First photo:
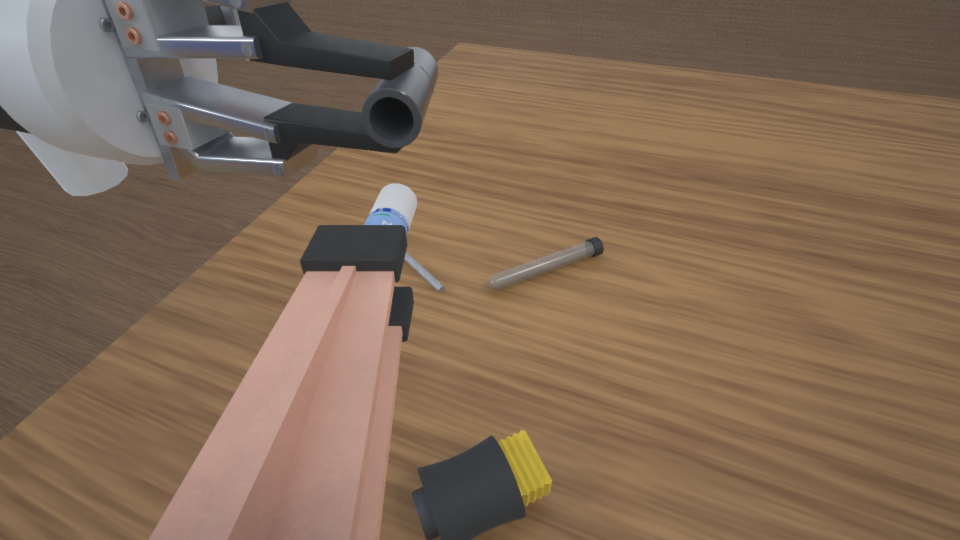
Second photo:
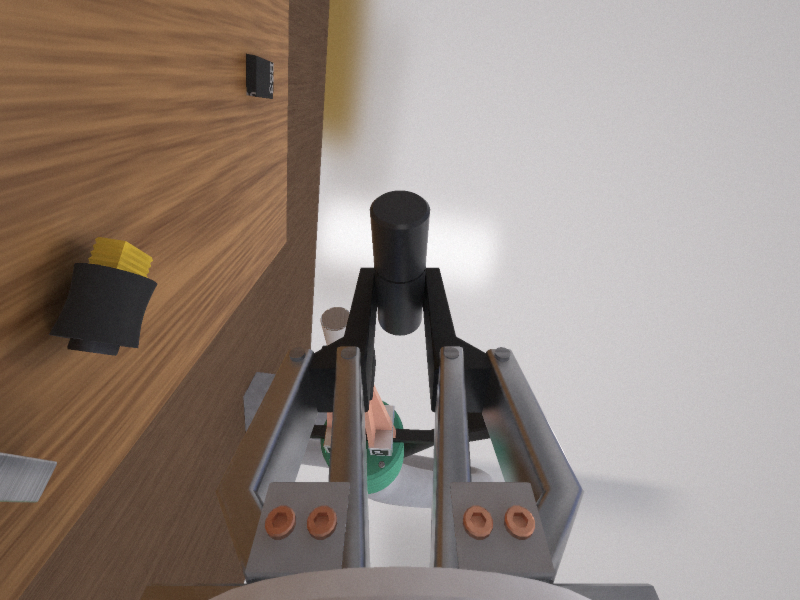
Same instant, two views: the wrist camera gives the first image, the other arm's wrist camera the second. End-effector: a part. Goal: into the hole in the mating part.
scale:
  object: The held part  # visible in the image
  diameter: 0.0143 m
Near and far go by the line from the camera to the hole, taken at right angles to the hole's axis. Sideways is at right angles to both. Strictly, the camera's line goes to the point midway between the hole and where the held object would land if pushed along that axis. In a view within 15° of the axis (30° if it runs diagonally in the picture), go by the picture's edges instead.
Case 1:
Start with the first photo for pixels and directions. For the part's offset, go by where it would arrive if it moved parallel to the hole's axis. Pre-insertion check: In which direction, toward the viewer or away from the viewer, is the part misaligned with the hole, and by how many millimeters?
Away from the viewer, 27 mm
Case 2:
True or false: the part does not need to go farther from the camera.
True
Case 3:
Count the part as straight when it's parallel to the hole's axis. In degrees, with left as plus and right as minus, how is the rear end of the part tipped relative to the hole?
+2.1°
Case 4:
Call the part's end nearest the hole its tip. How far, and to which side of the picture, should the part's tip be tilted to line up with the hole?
2.1° to the left
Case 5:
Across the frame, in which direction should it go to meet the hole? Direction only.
left
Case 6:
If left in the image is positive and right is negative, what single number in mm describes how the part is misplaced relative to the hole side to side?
-12 mm
